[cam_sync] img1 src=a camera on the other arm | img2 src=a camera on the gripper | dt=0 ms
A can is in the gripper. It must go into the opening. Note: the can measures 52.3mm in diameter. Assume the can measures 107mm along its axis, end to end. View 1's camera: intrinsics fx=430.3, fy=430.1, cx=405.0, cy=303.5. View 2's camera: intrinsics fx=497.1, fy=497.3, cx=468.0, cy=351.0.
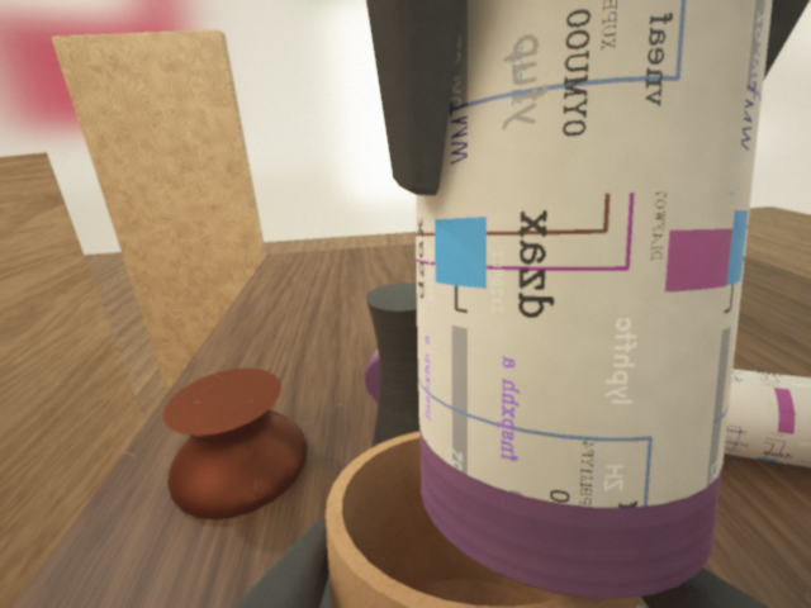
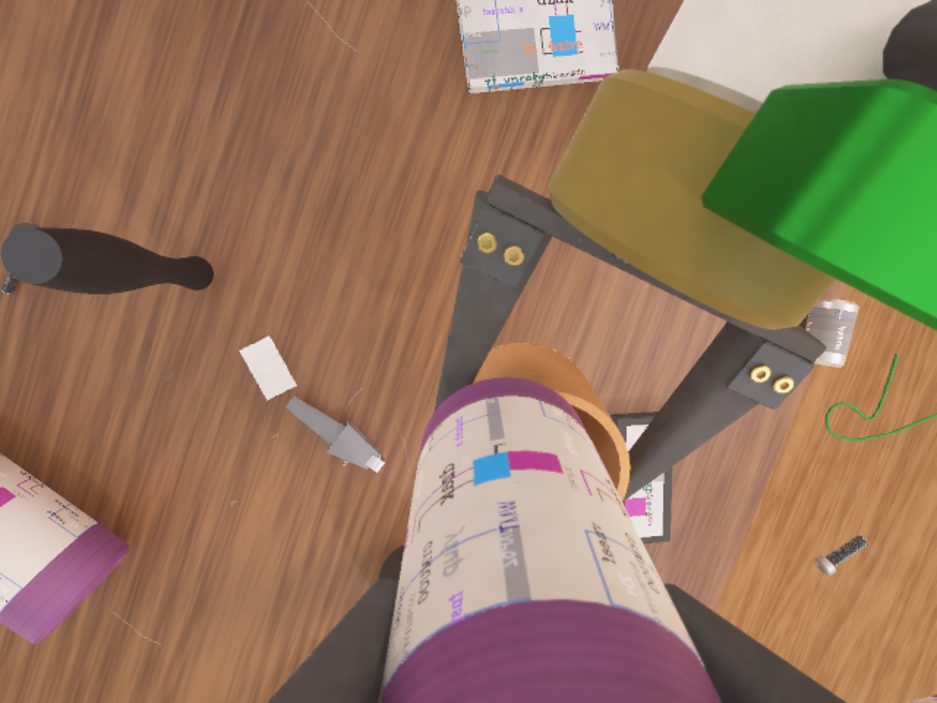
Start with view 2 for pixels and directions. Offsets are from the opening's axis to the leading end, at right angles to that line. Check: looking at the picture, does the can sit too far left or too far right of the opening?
Too far left
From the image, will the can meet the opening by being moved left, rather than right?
No
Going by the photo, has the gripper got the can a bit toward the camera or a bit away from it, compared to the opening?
A bit toward the camera, 13.3 mm.
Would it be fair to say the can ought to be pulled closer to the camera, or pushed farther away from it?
pushed
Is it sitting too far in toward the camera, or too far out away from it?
Too far in toward the camera
